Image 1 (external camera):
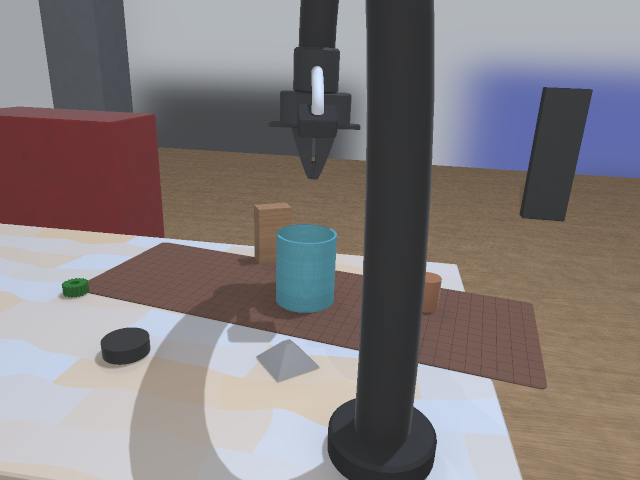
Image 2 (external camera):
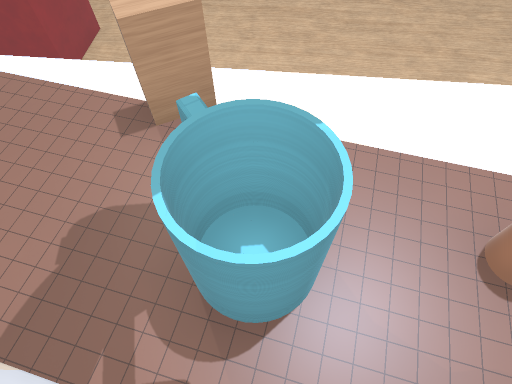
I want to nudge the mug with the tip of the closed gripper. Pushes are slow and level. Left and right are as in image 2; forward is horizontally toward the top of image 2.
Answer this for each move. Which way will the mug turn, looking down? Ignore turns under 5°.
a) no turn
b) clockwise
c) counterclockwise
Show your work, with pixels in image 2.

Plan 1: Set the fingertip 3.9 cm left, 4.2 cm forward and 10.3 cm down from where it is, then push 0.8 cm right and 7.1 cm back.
Center of mass: (248, 220)
Path: (199, 89) to (201, 179)
Looking along the push, its line passes 2.3 cm right of the center of mass.
Pushing on the right turns it counterclockwise.
Answer: c
